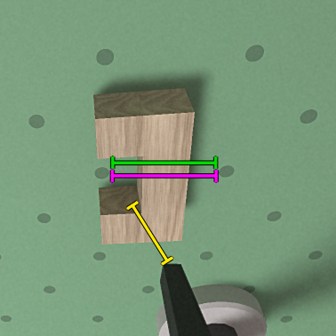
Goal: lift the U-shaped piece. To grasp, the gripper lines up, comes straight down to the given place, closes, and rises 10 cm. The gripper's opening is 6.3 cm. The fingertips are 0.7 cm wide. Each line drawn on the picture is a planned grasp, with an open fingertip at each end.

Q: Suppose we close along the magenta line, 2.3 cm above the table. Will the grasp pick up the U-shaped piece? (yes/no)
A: yes
